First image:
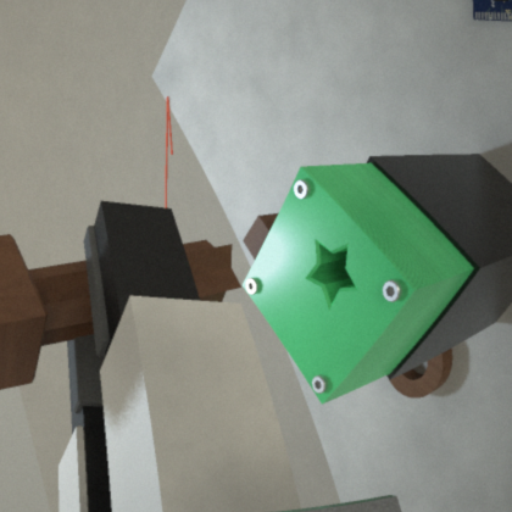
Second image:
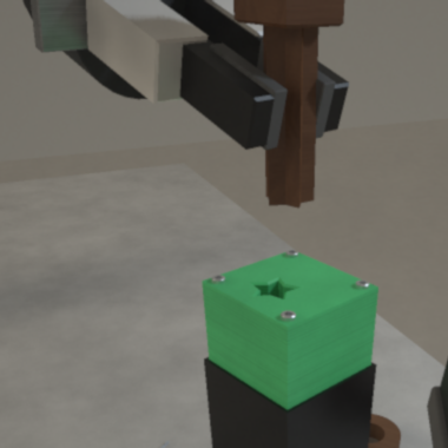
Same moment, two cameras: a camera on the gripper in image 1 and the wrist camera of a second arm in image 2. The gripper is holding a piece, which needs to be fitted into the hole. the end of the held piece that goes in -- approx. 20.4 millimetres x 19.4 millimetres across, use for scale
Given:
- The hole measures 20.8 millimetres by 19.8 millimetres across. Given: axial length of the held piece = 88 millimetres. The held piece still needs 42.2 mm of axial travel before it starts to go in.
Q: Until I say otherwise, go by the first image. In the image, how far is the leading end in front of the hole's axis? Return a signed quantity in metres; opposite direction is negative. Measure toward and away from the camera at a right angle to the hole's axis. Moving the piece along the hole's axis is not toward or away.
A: -0.0063
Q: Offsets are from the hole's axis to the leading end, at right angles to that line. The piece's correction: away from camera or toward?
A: Toward the camera.
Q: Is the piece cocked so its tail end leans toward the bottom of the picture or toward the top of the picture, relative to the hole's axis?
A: down
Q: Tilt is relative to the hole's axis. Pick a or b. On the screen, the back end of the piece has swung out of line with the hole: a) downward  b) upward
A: a
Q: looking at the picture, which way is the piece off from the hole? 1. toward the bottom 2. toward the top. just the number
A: 2
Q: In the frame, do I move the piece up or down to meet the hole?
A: down
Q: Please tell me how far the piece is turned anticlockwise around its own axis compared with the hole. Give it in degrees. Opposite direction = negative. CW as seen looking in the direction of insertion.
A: 0
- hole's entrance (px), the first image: (330, 272)
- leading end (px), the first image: (219, 270)
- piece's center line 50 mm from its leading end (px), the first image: (65, 301)
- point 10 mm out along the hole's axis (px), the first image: (311, 276)
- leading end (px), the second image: (288, 200)
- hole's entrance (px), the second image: (273, 288)
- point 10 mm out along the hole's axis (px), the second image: (273, 267)
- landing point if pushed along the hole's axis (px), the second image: (288, 295)
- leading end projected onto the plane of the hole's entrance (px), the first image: (313, 253)
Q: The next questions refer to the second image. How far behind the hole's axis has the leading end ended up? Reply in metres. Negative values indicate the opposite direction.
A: -0.0070
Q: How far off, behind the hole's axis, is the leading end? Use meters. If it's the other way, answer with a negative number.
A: -0.0070
